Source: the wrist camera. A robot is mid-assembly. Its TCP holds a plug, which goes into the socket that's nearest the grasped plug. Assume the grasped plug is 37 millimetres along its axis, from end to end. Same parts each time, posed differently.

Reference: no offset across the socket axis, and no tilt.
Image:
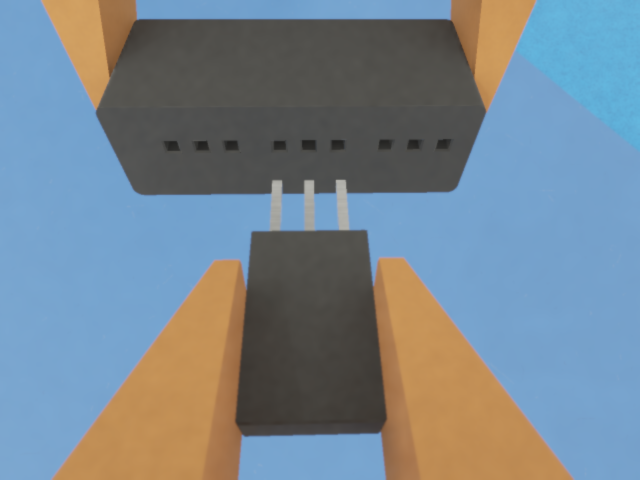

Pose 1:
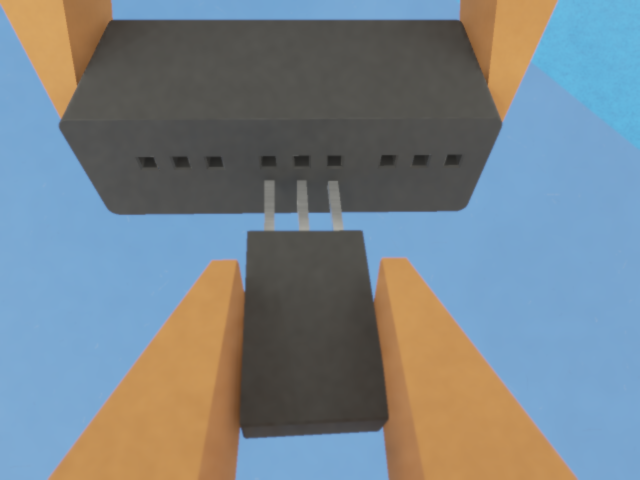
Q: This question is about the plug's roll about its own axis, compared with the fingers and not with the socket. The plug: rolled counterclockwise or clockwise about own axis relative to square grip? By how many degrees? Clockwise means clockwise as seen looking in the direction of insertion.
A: clockwise, 3.9°
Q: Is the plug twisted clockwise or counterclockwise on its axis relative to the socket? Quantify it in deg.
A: clockwise, 3.9°
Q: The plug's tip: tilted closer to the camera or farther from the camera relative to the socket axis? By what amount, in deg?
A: farther, 0.1°
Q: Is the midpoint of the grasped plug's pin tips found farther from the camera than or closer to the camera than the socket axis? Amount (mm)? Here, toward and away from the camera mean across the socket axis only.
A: farther, 4 mm
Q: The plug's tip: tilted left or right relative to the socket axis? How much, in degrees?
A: left, 2.5°
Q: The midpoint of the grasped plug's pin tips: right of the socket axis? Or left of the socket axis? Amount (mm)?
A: 0 mm
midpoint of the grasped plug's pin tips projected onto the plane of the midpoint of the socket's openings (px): (301, 182)
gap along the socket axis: 0 mm

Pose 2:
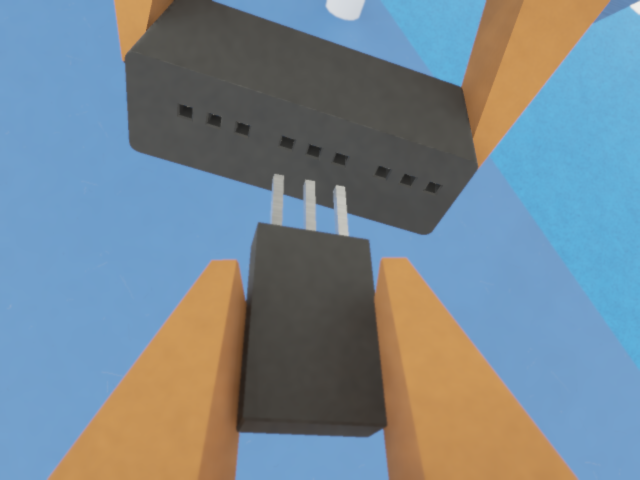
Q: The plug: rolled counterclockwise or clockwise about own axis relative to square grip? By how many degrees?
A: clockwise, 15.8°
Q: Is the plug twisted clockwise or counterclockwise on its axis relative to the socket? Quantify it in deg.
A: clockwise, 0.5°
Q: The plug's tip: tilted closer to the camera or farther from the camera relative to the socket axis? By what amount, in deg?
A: closer, 5.2°
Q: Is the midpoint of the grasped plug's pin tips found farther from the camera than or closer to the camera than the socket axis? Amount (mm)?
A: closer, 2 mm
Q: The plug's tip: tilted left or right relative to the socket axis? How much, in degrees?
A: left, 8.8°
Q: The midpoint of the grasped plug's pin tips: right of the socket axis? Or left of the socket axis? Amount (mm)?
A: 0 mm
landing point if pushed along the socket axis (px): (317, 142)
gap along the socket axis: 11 mm
